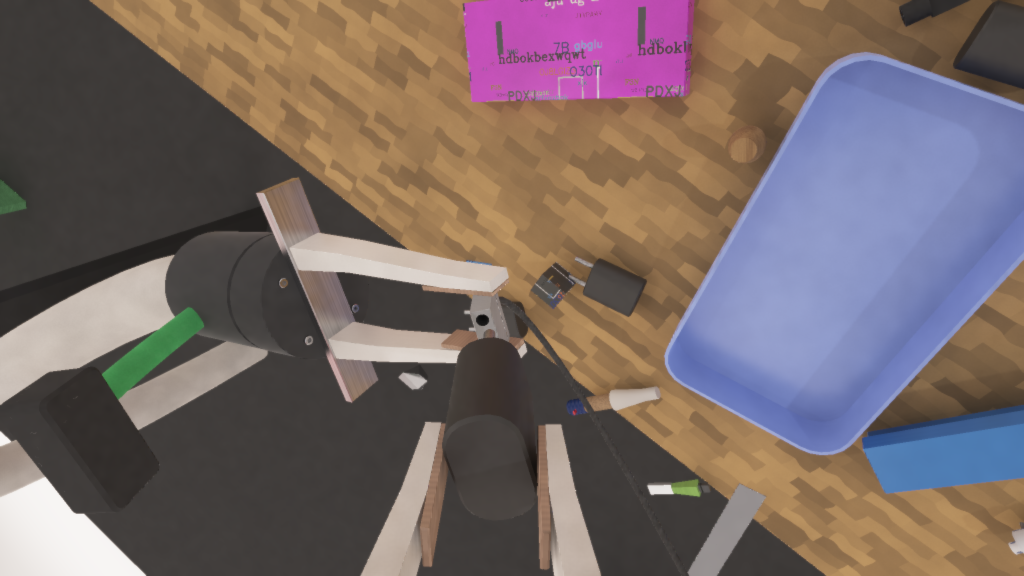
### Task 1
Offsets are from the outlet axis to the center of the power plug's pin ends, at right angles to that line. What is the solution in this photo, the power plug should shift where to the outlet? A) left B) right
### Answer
A

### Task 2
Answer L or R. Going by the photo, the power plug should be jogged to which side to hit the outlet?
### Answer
L

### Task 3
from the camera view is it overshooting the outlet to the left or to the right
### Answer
to the right

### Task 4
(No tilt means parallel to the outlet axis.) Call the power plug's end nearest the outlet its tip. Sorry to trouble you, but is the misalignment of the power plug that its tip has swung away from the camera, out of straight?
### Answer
Yes

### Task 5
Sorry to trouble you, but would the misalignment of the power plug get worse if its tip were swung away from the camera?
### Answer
Yes

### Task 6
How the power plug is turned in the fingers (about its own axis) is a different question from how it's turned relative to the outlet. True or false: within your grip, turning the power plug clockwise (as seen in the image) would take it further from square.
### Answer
False

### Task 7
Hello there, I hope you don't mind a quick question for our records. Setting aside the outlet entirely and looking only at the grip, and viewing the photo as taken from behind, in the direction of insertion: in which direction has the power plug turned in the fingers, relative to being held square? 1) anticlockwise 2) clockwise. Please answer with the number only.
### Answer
1
